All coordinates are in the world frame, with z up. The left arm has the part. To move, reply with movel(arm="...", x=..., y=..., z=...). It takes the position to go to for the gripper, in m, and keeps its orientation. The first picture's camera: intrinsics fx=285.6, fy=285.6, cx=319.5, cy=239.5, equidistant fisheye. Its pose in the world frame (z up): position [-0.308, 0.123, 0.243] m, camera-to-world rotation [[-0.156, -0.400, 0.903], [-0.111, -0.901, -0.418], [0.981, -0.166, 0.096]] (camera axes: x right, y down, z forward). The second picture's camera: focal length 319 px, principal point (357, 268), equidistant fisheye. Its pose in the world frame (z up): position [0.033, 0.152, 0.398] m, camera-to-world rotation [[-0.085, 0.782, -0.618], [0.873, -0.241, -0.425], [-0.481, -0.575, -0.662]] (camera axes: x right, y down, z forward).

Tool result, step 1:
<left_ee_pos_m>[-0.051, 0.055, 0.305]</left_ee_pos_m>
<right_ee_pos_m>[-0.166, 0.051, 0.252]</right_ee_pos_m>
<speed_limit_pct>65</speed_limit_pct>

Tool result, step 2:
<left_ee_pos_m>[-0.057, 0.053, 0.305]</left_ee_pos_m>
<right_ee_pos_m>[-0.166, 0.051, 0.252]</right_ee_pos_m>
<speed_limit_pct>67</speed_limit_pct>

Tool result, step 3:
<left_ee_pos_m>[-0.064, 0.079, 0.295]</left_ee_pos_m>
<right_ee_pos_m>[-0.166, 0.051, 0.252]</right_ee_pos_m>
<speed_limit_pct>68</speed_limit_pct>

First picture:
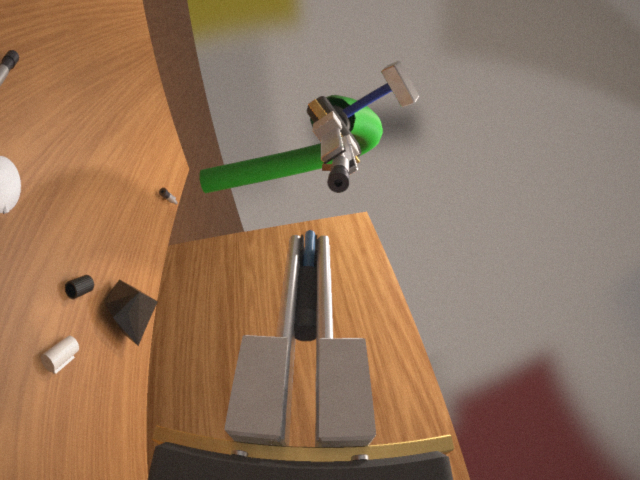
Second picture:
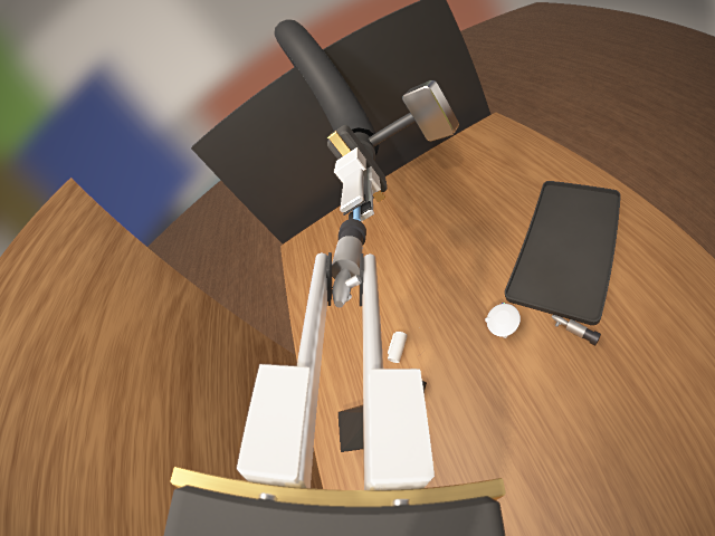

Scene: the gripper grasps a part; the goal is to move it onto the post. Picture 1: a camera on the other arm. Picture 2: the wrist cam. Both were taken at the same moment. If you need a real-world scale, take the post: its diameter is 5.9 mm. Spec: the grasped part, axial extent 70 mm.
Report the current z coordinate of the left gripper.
0.295 m

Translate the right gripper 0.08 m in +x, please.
movel(arm="right", x=-0.086, y=0.051, z=0.252)
